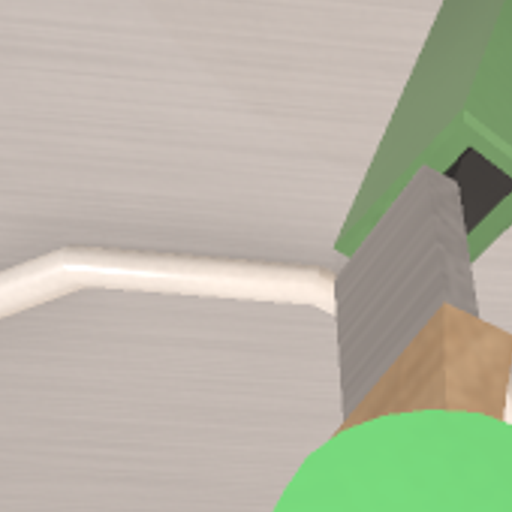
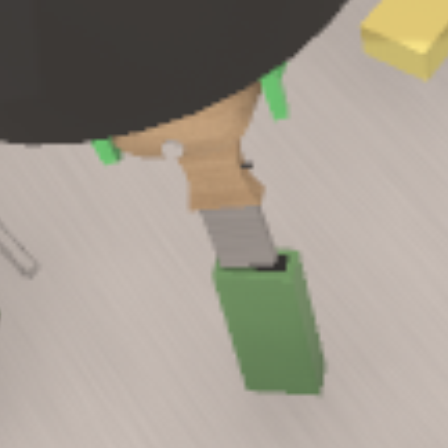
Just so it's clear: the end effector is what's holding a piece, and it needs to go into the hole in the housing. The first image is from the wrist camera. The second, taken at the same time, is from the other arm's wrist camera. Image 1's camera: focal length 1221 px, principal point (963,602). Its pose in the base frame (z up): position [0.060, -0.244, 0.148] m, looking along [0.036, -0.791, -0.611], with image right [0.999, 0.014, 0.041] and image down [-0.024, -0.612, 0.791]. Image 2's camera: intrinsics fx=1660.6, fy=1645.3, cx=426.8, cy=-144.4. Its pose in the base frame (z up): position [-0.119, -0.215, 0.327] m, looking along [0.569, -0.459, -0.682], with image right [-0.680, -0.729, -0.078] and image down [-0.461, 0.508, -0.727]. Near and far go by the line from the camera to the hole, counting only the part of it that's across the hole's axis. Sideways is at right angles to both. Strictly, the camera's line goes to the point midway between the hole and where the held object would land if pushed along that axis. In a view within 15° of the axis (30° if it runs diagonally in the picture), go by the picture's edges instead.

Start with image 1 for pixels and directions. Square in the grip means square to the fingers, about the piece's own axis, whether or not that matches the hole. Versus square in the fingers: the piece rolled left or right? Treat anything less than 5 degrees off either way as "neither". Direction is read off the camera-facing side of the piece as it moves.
Right
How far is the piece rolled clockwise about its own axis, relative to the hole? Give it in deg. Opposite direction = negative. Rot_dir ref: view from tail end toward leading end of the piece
-1
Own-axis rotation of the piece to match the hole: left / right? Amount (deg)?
1 degree right
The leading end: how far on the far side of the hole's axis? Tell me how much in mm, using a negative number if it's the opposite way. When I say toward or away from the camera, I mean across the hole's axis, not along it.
-0.6
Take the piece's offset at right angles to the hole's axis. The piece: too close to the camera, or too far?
Too close
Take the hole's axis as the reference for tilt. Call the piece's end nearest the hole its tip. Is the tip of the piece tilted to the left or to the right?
The tip is tilted to the left.
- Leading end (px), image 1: (394,229)
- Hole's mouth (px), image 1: (441,219)
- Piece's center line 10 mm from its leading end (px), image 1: (407,345)
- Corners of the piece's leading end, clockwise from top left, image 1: (423,163), (454,180), (367,289), (336,275)
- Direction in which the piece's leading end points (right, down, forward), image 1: [-0.32, -0.79, 0.53]
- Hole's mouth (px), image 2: (255,261)
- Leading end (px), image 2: (249,262)
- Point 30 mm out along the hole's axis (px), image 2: (227,158)
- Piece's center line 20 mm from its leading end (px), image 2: (217,173)
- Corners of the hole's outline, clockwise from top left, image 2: (225,251), (288,255), (285,272), (221,268)
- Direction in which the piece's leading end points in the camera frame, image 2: [0.22, 0.86, 0.47]
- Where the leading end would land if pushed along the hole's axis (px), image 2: (252,272)
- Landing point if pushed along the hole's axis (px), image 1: (407,195)
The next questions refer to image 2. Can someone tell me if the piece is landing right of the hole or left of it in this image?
It's landing left of it.
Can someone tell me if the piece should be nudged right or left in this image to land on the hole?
It should be nudged right.
